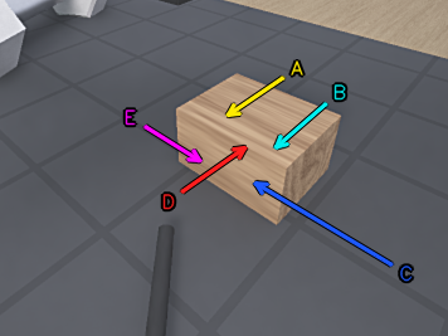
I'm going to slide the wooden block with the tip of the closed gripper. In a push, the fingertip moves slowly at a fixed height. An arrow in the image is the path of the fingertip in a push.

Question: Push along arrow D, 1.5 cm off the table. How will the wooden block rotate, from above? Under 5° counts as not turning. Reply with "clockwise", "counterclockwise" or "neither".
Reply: neither
